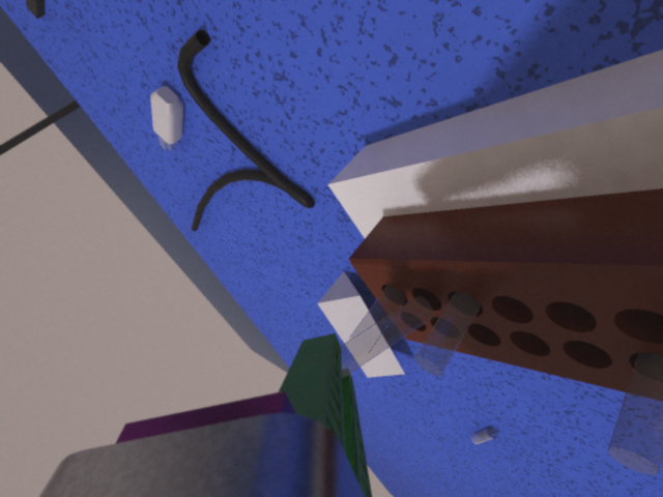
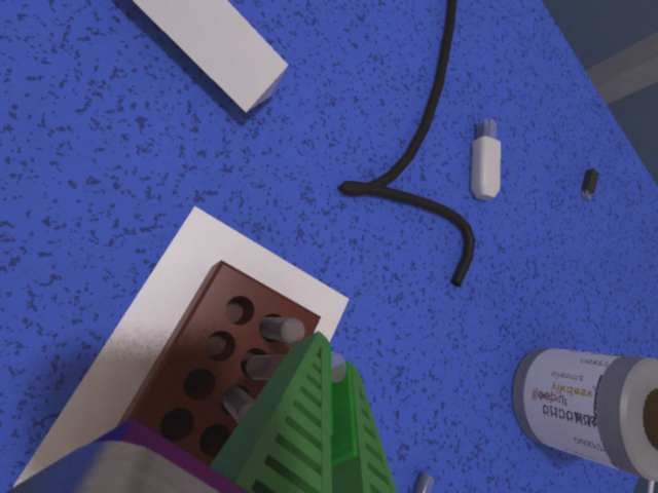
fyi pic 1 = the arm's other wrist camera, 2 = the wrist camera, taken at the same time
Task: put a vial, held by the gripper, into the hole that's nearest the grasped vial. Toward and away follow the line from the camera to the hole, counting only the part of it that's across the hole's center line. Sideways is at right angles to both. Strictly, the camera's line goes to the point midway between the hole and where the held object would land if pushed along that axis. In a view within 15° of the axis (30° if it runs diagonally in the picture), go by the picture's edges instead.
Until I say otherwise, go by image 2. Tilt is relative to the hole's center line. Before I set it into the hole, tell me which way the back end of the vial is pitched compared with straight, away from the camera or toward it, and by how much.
Away from the camera by 15°
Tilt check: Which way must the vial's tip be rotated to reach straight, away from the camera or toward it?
The tip must be rotated 15° away from the camera.
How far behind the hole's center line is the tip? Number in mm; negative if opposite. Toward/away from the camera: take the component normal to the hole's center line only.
-0.1
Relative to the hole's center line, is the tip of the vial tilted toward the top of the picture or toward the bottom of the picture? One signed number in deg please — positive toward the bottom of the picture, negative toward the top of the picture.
14
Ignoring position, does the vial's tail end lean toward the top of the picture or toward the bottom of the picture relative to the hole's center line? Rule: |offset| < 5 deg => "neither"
up
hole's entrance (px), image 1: [426, 299]
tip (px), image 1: [425, 306]
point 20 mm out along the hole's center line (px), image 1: [394, 347]
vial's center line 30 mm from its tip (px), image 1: [348, 357]
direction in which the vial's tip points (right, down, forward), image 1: [0.83, -0.46, 0.30]
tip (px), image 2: [254, 367]
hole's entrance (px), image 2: [254, 363]
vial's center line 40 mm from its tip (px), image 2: [333, 367]
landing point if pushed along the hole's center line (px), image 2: [252, 366]
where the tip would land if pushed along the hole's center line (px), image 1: [429, 299]
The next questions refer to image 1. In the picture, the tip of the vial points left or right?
right
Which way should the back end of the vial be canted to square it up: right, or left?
It should be canted right.
